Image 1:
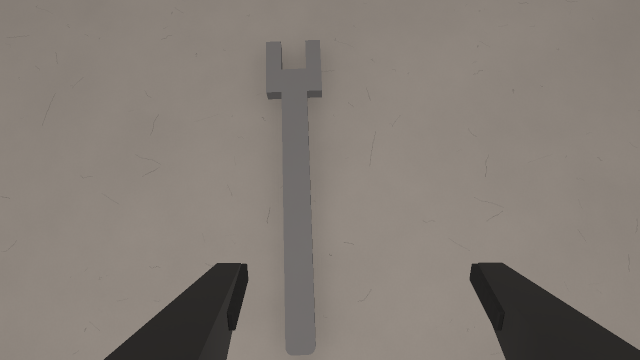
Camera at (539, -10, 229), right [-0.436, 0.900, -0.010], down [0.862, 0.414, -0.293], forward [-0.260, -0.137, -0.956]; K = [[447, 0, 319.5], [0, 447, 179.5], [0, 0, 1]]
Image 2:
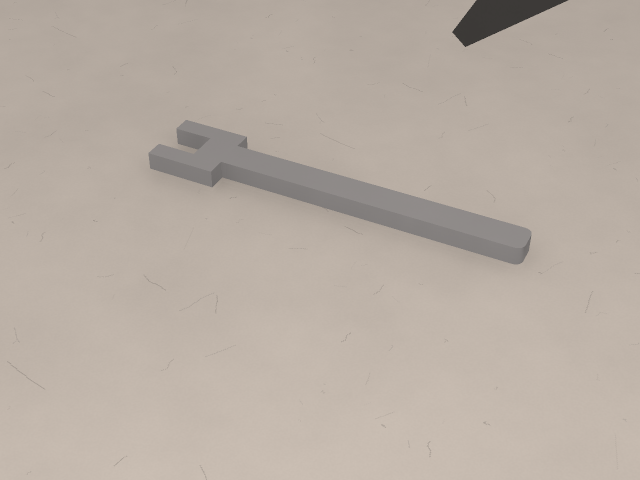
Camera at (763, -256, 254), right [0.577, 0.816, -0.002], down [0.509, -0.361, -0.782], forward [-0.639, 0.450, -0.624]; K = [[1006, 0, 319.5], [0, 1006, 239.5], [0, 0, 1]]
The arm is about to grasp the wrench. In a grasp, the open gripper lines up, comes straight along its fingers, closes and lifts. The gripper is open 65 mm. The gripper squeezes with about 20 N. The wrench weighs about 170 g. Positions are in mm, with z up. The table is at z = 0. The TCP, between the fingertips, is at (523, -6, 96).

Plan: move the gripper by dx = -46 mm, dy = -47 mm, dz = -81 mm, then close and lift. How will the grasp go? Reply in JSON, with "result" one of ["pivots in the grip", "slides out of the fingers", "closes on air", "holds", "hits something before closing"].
{"result": "closes on air"}
